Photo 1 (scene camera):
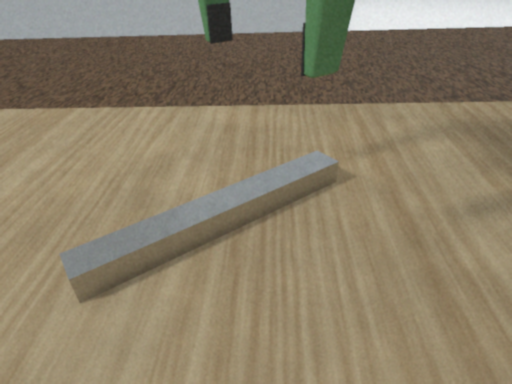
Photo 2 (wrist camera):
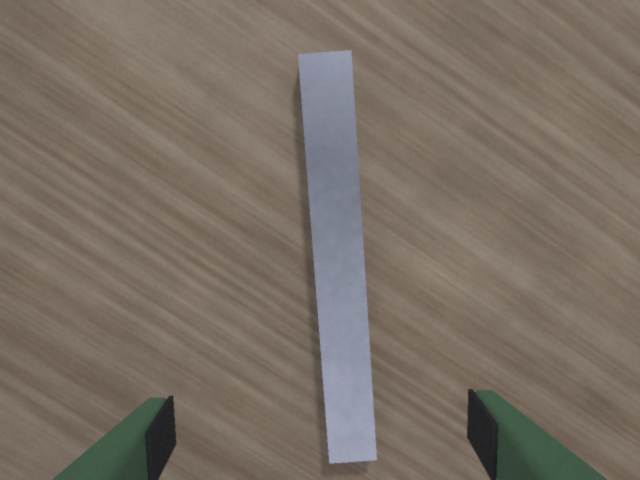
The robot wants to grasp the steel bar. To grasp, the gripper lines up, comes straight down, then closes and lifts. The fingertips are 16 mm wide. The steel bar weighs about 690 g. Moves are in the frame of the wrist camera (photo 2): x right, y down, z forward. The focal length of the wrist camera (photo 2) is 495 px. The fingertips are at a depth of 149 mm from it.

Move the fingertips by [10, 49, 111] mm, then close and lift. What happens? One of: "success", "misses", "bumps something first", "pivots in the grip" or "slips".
pivots in the grip
